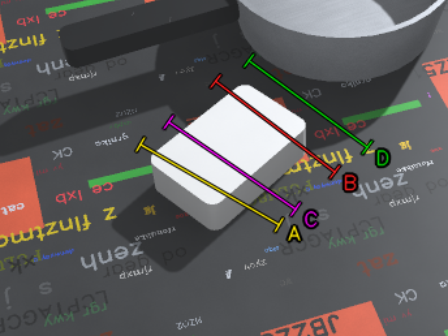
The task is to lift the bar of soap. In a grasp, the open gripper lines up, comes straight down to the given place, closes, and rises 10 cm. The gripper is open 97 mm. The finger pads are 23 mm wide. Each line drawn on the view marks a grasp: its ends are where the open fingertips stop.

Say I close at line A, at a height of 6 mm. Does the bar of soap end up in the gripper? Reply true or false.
true
